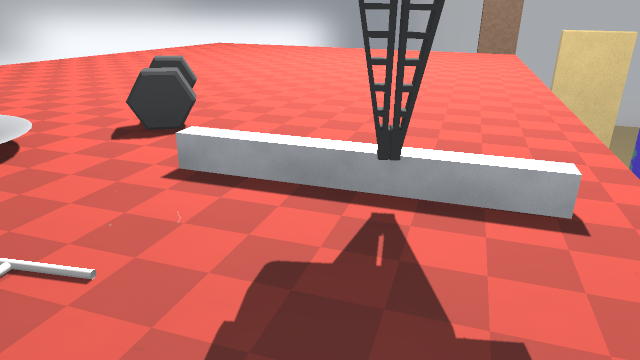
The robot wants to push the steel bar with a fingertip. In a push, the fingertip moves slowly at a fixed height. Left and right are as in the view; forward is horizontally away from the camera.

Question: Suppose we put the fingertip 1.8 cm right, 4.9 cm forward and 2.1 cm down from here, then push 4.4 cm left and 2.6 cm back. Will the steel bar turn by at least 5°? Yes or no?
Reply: No
